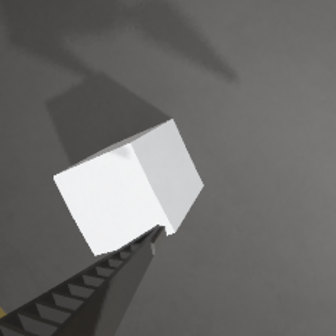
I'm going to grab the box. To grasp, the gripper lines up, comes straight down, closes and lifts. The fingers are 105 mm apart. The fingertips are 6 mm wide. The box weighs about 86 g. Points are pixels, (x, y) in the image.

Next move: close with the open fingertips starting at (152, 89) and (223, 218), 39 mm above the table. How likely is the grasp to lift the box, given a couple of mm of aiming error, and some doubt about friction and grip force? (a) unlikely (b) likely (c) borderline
a
